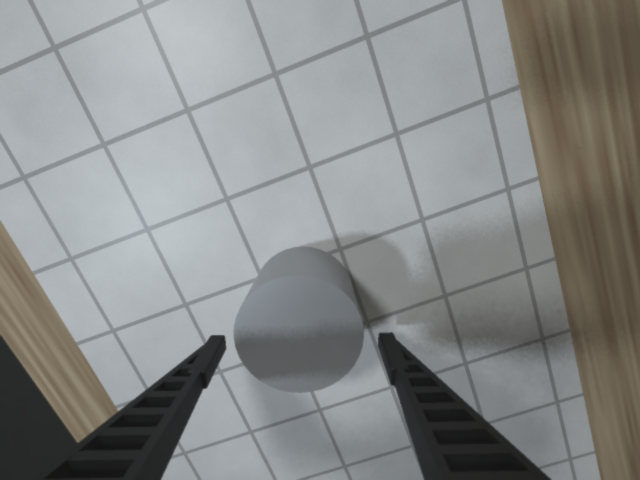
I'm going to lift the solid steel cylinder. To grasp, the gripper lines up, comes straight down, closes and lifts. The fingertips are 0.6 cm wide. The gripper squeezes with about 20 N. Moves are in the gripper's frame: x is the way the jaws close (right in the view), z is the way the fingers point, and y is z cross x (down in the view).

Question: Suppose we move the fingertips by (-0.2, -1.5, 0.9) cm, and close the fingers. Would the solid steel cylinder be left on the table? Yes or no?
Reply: No

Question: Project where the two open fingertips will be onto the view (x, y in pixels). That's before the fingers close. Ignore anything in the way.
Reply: (224, 307) and (371, 304)

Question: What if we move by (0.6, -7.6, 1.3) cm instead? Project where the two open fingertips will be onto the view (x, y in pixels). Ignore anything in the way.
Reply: (232, 192) and (389, 189)
